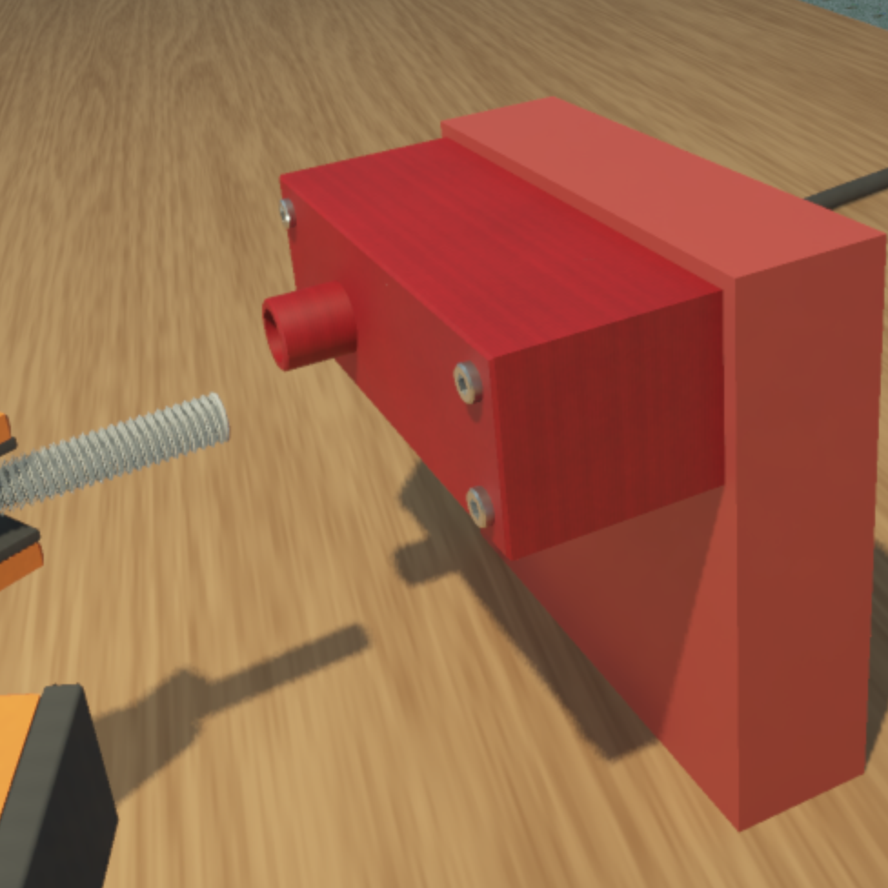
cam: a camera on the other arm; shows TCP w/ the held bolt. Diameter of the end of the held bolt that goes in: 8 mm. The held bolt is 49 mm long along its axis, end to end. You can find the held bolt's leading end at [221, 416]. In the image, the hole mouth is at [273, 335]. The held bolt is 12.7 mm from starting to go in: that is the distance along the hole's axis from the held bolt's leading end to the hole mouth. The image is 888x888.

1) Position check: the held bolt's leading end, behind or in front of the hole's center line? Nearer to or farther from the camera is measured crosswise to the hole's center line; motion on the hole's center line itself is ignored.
in front
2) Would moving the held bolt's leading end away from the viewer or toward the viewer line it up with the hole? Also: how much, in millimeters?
away, 9.0 mm
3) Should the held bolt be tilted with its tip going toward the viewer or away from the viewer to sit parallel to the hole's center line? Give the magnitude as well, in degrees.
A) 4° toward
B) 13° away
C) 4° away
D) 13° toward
A
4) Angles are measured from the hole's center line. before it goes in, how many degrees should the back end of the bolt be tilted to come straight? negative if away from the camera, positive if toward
-4°
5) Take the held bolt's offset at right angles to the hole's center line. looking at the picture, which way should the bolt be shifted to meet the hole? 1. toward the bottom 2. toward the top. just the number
2
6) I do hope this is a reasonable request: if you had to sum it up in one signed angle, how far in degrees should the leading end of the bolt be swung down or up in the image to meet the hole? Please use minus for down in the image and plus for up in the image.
-2°
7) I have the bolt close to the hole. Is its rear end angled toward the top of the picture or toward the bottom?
Bottom
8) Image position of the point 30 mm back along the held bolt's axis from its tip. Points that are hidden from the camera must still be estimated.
[19, 481]
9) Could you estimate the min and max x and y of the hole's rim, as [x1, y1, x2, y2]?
[264, 308, 282, 362]
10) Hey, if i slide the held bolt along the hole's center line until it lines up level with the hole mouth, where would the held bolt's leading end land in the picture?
[301, 393]
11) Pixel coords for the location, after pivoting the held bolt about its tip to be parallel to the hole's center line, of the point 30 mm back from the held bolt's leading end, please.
[17, 475]
